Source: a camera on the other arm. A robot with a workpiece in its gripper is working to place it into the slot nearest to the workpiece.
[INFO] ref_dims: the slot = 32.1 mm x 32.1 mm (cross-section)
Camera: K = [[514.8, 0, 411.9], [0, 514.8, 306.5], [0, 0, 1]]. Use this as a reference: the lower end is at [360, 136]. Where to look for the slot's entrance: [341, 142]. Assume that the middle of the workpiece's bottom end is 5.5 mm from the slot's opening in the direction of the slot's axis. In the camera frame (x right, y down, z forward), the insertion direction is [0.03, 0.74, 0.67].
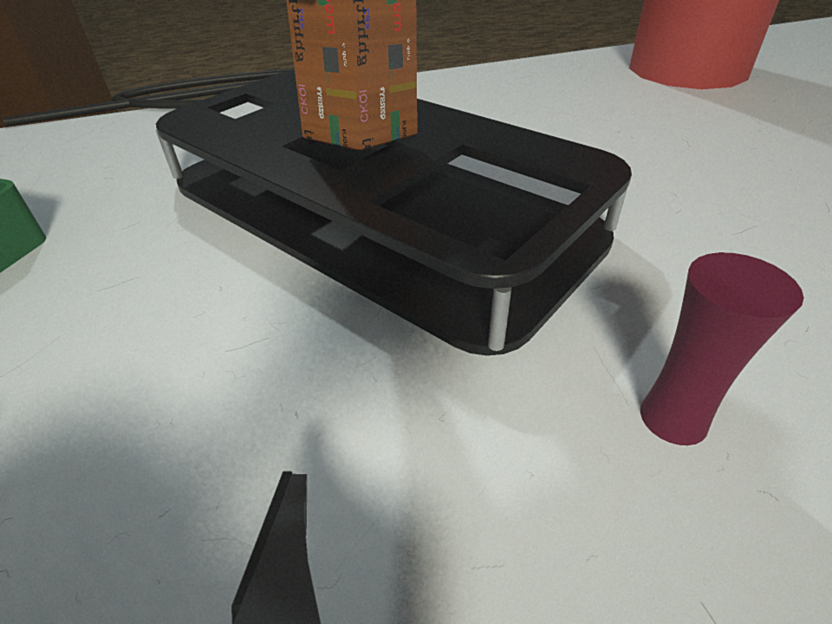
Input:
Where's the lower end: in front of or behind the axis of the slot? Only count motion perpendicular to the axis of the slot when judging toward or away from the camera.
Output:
In front
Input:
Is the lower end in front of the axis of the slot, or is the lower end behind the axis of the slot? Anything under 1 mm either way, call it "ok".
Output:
In front
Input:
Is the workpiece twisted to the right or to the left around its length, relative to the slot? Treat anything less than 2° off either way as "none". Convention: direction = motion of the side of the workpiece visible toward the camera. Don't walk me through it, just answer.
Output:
none
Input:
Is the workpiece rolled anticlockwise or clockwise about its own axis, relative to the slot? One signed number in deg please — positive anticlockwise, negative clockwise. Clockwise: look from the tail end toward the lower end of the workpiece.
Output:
0
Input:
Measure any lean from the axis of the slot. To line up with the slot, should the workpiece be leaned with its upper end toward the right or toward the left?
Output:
Its upper end should be leaned toward the left.
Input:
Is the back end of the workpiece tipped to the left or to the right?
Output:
right
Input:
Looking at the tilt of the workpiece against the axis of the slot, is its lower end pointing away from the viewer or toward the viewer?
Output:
Toward
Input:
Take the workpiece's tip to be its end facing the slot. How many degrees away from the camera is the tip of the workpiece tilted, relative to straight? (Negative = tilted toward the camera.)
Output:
-11°
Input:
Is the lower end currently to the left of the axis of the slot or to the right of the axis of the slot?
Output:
Right
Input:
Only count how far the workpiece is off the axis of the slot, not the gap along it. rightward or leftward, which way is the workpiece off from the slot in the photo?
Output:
rightward
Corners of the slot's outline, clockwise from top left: [285, 146], [342, 120], [397, 138], [340, 168]
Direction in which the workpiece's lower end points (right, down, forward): [0.01, 0.86, 0.51]
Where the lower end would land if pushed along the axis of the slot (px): [361, 150]
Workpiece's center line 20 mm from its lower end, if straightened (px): [355, 83]
